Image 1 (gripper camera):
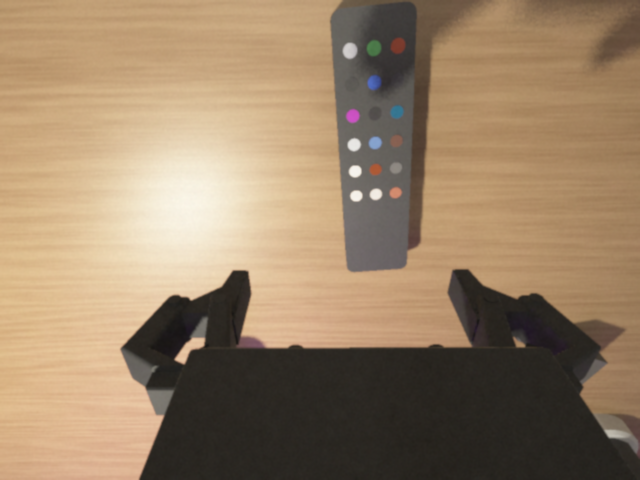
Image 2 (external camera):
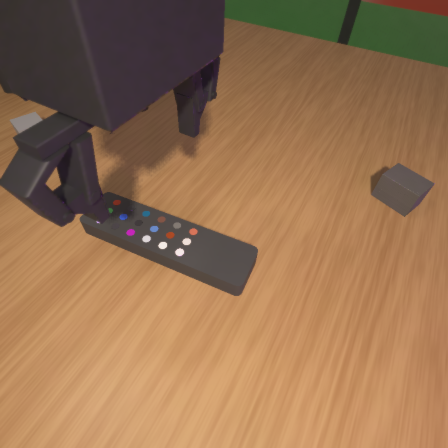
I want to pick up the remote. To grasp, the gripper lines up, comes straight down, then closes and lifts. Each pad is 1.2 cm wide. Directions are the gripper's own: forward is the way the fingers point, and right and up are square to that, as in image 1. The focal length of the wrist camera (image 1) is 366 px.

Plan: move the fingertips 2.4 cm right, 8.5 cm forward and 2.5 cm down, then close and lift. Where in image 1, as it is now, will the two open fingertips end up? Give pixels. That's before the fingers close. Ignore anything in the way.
(316, 229) and (441, 228)

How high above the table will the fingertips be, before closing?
2.5 cm

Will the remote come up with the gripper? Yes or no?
No
